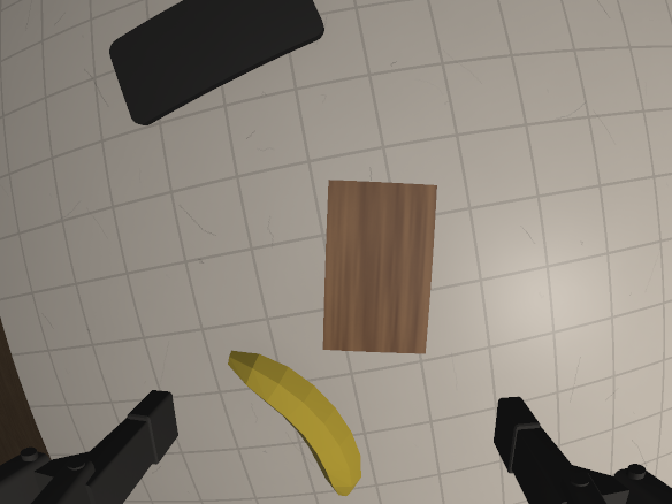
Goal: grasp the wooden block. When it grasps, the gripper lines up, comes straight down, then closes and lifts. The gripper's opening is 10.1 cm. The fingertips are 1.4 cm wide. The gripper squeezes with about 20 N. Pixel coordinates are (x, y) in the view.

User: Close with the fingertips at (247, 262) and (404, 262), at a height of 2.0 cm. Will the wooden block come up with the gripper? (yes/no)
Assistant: no
